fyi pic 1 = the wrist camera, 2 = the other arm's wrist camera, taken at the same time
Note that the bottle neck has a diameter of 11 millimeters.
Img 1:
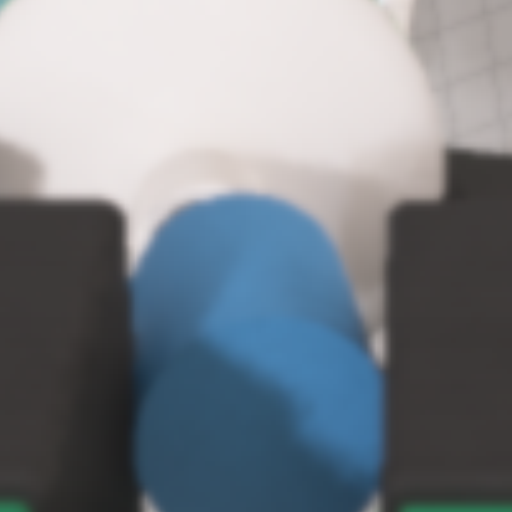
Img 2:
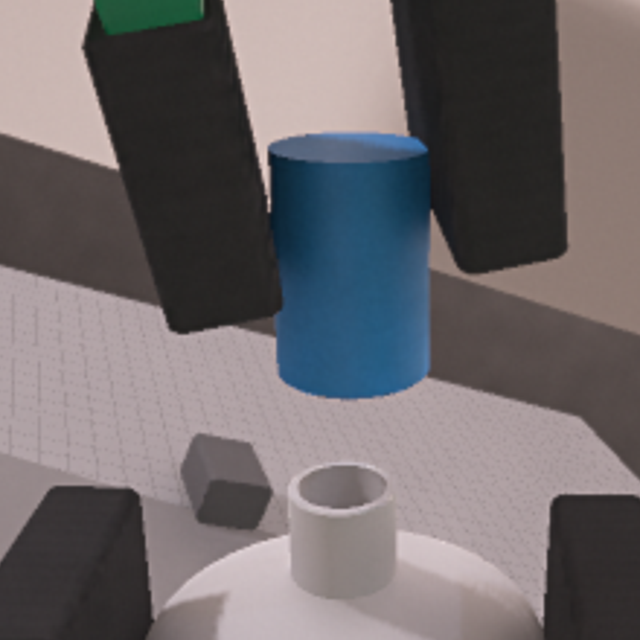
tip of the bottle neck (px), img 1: (207, 256)
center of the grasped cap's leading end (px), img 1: (238, 295)
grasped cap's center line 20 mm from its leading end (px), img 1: (263, 425)
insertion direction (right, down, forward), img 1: [-0.16, -0.14, 0.98]
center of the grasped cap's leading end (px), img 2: (353, 369)
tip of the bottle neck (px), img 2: (342, 486)
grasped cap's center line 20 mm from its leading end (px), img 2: (350, 168)
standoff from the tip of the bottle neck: 11.9 mm
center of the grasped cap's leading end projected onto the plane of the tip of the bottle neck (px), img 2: (355, 477)
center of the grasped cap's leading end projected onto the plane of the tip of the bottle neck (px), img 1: (226, 235)
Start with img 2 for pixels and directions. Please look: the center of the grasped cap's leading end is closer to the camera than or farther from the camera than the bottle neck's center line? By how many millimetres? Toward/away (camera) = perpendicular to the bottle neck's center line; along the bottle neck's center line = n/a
farther, 1.7 mm
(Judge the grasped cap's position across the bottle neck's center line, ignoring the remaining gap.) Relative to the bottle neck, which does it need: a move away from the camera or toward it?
toward
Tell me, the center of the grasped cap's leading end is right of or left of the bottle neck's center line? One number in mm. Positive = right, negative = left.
1.3
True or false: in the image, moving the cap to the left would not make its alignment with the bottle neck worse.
True
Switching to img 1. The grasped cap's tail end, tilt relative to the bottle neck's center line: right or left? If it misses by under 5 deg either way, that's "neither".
neither
